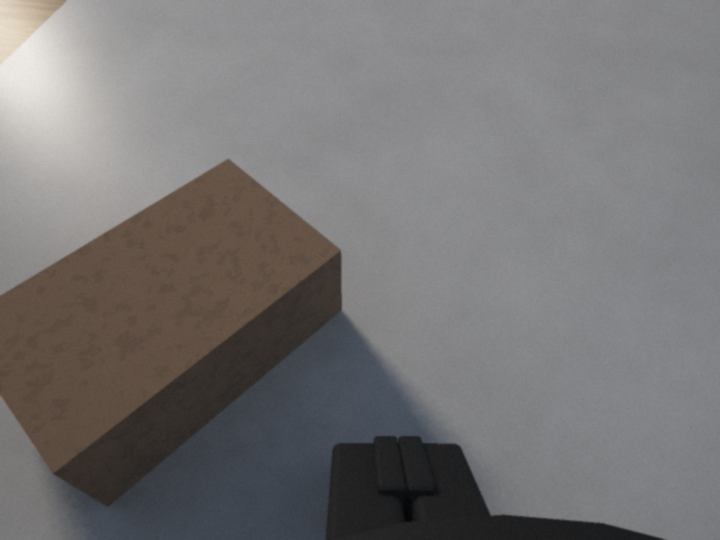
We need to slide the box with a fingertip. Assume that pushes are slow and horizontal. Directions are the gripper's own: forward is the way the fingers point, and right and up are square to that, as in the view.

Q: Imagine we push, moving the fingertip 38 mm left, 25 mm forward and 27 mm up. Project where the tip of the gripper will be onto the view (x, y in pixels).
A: (237, 321)

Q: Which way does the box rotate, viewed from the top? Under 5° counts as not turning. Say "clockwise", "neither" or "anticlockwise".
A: anticlockwise

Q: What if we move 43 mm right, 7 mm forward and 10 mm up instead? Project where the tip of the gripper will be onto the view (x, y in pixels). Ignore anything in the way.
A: (592, 420)
